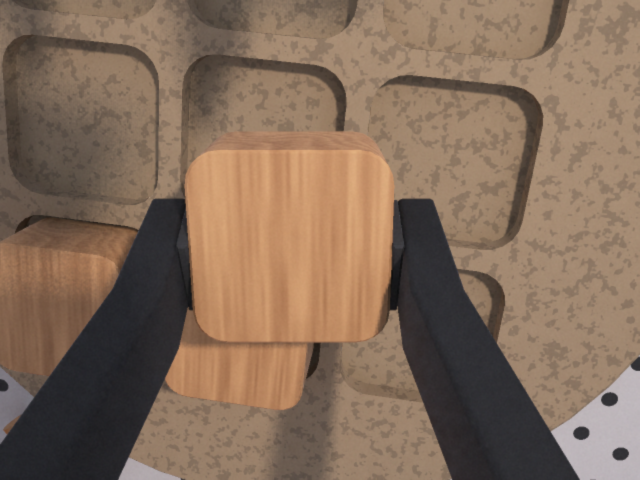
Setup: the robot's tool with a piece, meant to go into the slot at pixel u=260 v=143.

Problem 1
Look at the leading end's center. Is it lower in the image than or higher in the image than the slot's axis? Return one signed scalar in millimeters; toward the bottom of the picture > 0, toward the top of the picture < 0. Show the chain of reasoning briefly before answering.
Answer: Leading end at (295, 216), slot at (260, 143)
Gap along the axis ≈ 28.8 mm
Pushed straight in, it lands at (311, 186)
Its miss has a component of 41.7 px toward the bottom of the picture
Scale that way ≈ 3.65 px/mm
Offset = 41.7 / 3.65 = 11.4 mm
Final answer: 11.4
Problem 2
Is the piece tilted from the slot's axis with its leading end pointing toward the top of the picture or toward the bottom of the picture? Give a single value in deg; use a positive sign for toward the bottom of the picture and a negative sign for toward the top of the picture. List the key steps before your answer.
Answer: Leading end at (295, 216)
20 mm back along its center line: (291, 243)
If it were straight, that would be at (280, 244)
The difference has a component of 1.3 px toward the top of the picture
At about 4.77 px/mm, that's 1.3 / 4.77 = 0.3 mm
Its rear end leans asin(0.3 / 20) = 1° that way, so its leading end points toward the bottom of the picture
Final answer: 1
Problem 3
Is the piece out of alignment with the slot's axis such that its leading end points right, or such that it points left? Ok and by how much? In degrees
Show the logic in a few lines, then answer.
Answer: Leading end at (295, 216)
20 mm back along its center line: (291, 243)
If it were straight, that would be at (280, 244)
The difference has a component of 11.2 px right
At about 4.98 px/mm, that's 11.2 / 4.98 = 2.2 mm
Its rear end leans asin(2.2 / 20) = 6° that way, so its leading end points left
Final answer: Left, 6 deg
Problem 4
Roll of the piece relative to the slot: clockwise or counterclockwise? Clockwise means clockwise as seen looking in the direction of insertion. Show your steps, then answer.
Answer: Across its leading end, its midline runs from (212, 216) to (377, 216)
Matched to the slot, that would run from (212, 208) to (377, 224)
So it's rolled about 6° counterclockwise
Final answer: Counterclockwise
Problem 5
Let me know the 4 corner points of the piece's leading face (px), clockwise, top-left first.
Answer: (208, 133), (380, 133), (375, 292), (216, 292)
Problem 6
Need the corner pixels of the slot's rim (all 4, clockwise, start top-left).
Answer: (183, 50), (350, 68), (332, 231), (179, 211)
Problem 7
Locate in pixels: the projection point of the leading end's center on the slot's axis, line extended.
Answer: (234, 165)
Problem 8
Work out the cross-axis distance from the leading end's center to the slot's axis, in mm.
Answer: 17.8 mm
